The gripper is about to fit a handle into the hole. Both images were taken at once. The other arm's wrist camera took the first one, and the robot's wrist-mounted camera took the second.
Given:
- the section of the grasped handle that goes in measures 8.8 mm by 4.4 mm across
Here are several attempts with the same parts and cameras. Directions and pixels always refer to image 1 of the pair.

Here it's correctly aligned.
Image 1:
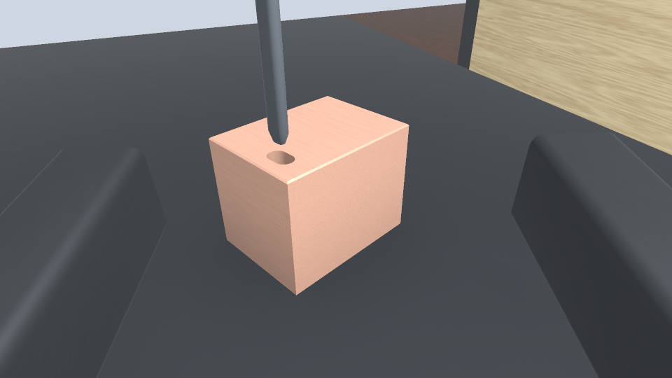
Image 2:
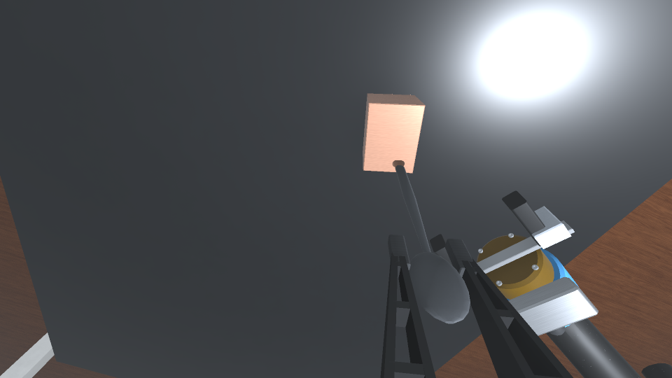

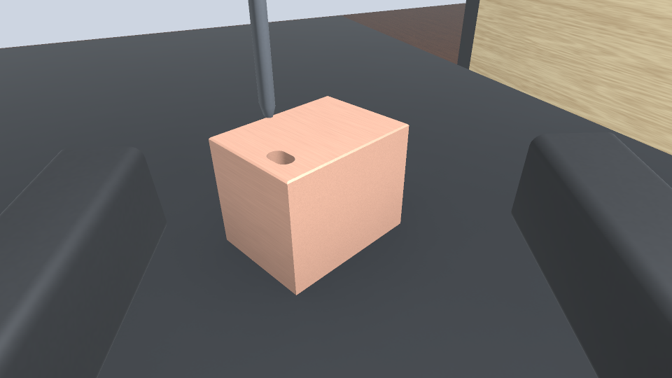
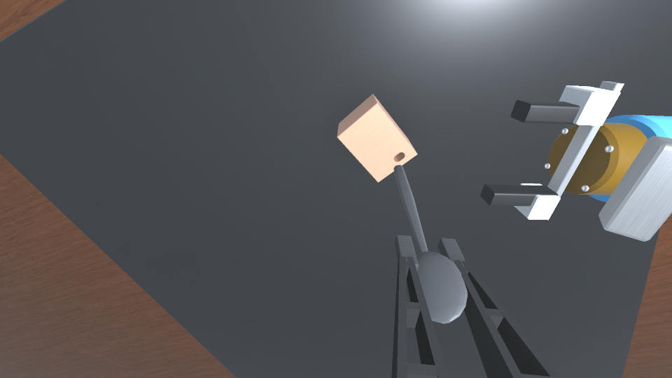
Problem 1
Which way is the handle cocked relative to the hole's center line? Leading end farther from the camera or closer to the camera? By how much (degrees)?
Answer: closer, 2°
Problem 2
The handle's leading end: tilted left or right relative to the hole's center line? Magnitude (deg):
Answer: 0°
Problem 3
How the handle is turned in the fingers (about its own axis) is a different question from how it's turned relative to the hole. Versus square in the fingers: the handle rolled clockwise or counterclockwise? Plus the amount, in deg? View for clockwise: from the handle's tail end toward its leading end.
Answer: counterclockwise, 23°
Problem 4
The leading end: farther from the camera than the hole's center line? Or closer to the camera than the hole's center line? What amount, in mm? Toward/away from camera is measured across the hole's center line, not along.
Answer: farther, 4.0 mm
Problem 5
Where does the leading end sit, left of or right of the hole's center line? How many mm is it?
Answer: left, 3.1 mm
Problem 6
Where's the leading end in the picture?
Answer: (268, 115)
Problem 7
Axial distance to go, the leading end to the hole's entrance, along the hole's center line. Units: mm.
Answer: 14.8 mm
